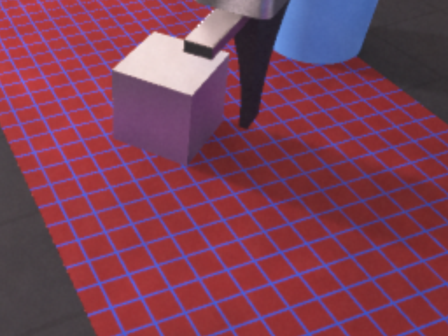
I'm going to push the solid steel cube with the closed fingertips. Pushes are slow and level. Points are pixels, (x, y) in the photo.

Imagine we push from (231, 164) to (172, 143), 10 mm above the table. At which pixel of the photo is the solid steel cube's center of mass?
(169, 96)

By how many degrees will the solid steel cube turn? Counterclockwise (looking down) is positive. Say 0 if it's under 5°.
-11
